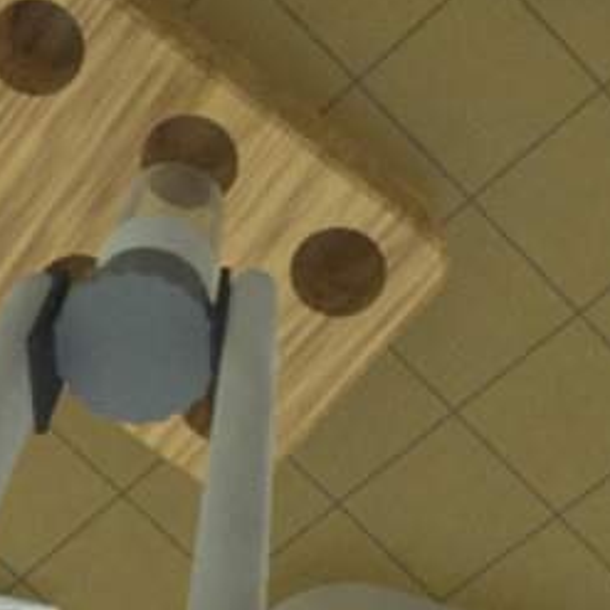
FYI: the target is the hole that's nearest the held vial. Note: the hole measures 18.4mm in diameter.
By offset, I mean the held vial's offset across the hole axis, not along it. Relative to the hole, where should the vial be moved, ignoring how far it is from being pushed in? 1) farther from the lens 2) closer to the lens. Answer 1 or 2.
2
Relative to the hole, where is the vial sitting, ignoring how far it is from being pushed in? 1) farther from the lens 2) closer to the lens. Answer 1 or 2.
1
